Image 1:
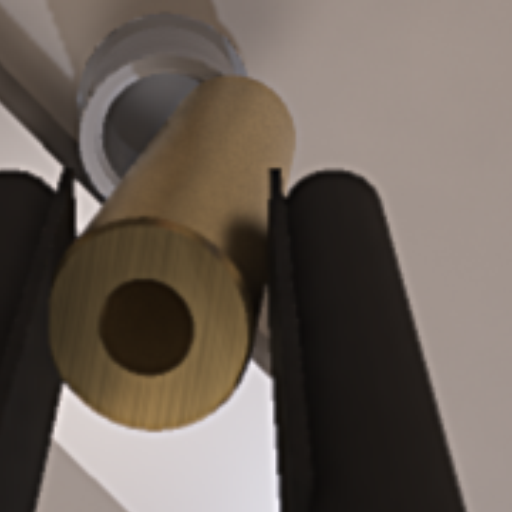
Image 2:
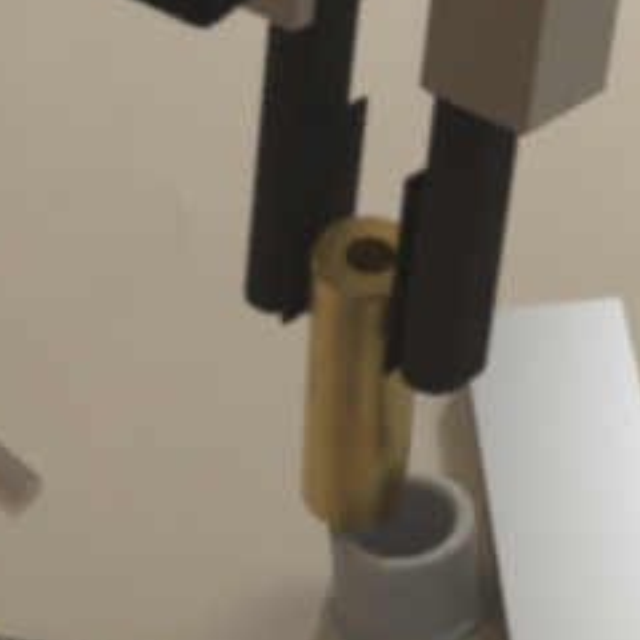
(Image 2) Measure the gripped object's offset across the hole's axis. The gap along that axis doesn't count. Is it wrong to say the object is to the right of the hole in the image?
Yes

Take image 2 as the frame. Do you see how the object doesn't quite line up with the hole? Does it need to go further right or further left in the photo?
It needs to go further right.

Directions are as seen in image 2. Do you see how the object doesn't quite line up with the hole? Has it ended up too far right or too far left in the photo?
It's ended up too far left.

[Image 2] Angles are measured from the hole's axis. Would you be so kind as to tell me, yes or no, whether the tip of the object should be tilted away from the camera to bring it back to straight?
No

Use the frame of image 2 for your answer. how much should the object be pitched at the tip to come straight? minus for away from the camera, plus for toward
+10°

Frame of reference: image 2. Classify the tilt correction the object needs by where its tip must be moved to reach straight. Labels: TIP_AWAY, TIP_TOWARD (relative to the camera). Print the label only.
TIP_TOWARD

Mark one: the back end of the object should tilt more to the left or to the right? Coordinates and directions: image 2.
left

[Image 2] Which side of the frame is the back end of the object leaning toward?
Right

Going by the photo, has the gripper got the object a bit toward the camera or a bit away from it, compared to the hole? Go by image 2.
A bit away from the camera, 6.8 mm.
